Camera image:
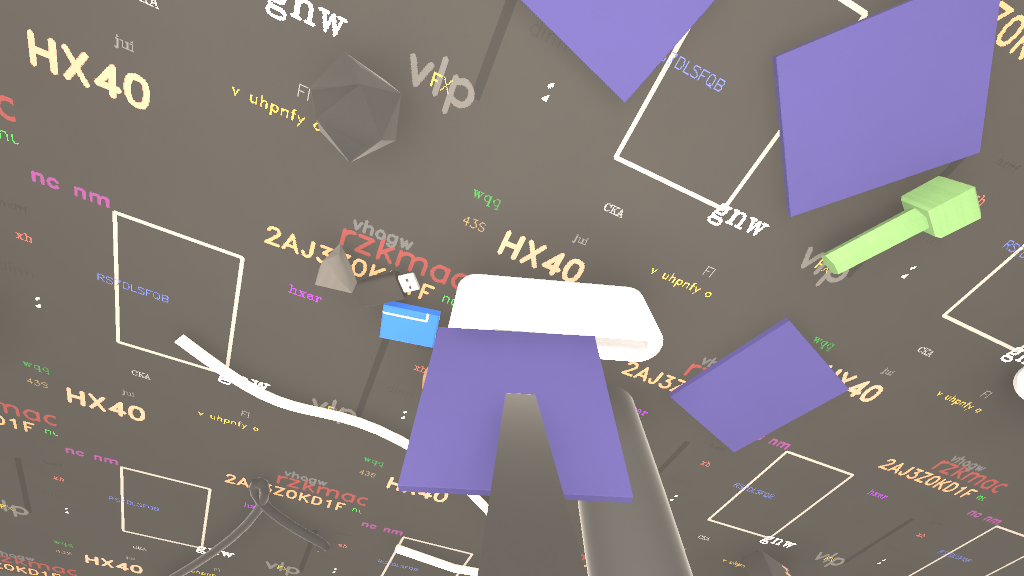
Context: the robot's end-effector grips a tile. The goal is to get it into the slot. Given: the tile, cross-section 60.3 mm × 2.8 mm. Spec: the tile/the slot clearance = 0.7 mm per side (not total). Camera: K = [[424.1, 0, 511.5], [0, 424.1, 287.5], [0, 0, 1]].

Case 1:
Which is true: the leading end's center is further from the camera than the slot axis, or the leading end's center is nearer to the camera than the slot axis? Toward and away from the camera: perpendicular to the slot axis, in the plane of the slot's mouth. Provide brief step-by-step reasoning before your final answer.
Leading end at (516, 334), slot at (570, 339)
Gap along the axis ≈ 0.3 mm
Pushed straight in, it lands at (516, 333)
Its miss has a component of 10.5 px nearer to the camera
Scale that way ≈ 2.07 px/mm
Offset = 10.5 / 2.07 = 5.1 mm
Answer: nearer
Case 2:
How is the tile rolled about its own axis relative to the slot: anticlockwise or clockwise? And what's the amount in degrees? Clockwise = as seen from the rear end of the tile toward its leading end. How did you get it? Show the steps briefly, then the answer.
Across its leading end, its midline runs from (439, 329) to (594, 338)
Matched to the slot, that would run from (439, 327) to (593, 340)
So it's rolled about 2° anticlockwise
Answer: 2° anticlockwise
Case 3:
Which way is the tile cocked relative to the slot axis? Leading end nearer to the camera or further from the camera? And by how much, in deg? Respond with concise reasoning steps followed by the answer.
Leading end at (516, 334)
30 mm back along its center line: (516, 391)
If it were straight, that would be at (517, 388)
The difference has a component of 2.7 px further from the camera
At about 2.29 px/mm, that's 2.7 / 2.29 = 1.2 mm
Its rear end leans asin(1.2 / 30) = 2° that way, so its leading end points nearer to the camera
Answer: 2° nearer
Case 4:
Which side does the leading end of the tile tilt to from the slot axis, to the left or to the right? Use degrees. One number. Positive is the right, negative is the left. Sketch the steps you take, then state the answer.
Leading end at (516, 334)
30 mm back along its center line: (516, 391)
If it were straight, that would be at (517, 388)
The difference has a component of 1.0 px to the left
At about 3.05 px/mm, that's 1.0 / 3.05 = 0.3 mm
Its rear end leans asin(0.3 / 30) = 1° that way, so its leading end points to the right
Answer: 1
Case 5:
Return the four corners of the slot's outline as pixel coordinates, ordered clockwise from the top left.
(491, 328), (648, 341), (646, 349), (491, 337)
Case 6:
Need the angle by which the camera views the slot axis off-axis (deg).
38
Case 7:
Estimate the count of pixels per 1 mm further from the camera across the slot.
2.0
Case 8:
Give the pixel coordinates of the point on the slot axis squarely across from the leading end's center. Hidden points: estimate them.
(570, 339)
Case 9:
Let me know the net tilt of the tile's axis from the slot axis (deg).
2
